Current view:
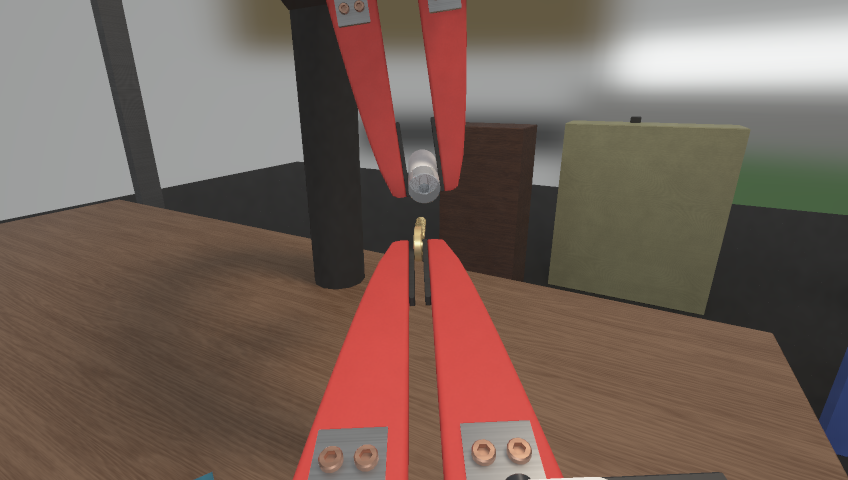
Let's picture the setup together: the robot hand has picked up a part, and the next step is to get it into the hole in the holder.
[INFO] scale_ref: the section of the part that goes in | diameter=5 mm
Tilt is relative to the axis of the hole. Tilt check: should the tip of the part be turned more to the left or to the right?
left
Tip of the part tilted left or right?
Right
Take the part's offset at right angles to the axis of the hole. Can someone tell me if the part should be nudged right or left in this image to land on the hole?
It should be nudged right.
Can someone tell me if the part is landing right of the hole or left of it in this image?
It's landing left of it.
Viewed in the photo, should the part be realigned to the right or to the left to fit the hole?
Right
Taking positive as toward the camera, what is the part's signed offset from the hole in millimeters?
-7 mm
